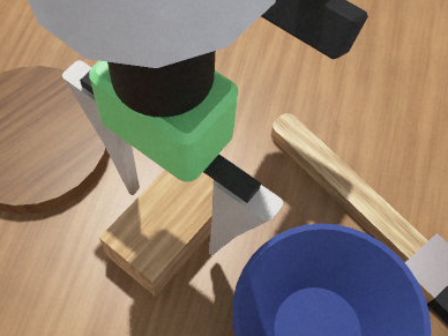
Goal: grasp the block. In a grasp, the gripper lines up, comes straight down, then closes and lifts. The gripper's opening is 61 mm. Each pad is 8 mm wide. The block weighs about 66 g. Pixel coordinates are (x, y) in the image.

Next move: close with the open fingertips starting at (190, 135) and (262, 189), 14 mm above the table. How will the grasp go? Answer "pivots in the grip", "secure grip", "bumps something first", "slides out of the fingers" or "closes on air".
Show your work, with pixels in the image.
Way in: clear.
Between the pads: nothing. They close 5 mm to the side of it.
Answer: closes on air
